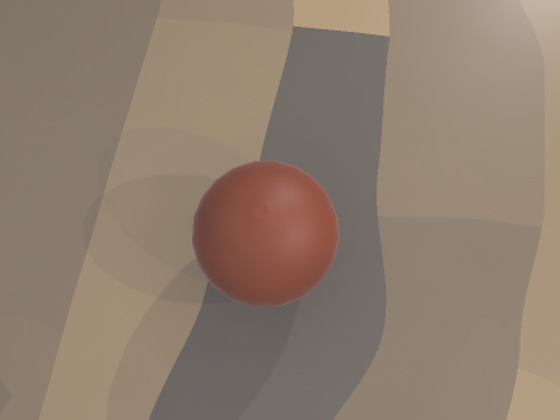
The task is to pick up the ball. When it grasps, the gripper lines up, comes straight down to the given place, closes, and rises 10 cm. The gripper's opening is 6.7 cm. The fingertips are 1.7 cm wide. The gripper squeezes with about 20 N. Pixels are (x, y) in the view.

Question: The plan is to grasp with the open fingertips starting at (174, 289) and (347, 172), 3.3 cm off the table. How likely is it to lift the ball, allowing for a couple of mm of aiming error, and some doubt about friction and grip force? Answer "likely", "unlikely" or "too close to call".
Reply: too close to call
